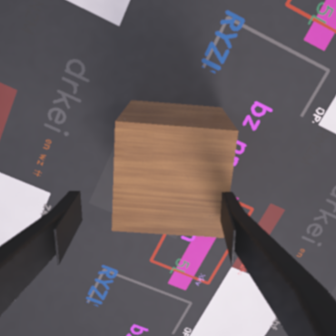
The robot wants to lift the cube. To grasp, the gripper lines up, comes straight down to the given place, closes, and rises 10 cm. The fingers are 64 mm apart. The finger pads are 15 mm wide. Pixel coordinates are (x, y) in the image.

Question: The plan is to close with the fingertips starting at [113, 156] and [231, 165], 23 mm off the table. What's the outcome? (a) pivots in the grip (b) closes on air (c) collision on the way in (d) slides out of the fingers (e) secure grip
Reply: e
